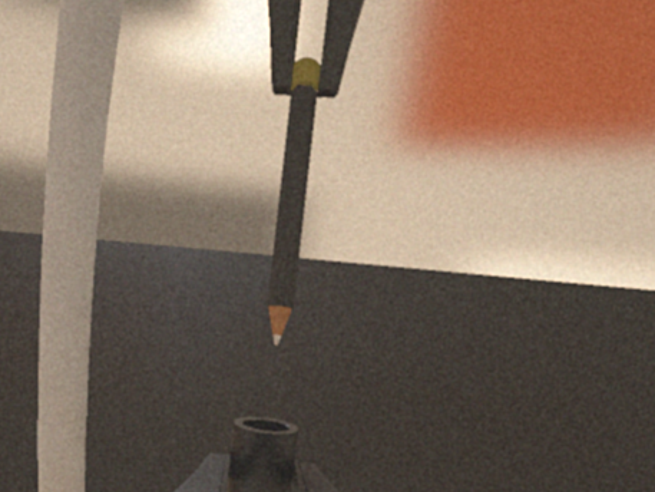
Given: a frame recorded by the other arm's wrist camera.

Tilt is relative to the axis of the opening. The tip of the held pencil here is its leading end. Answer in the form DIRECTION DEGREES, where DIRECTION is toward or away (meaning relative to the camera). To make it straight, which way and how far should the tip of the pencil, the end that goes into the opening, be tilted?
away 8
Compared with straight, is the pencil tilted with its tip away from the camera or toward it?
It's tilted with its tip toward the camera.
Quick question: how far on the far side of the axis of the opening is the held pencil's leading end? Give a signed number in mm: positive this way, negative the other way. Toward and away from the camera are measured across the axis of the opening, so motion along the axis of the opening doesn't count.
7.8
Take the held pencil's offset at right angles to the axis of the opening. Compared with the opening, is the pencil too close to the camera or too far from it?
Too far
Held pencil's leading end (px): [276, 344]
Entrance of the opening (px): [266, 424]
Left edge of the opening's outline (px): [243, 422]
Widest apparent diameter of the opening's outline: 47 px
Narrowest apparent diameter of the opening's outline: 11 px
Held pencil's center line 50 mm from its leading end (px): [291, 204]
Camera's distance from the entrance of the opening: 17.4 cm
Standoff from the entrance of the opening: 27.6 mm
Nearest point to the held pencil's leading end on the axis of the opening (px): [275, 346]
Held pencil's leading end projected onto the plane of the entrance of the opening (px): [267, 420]
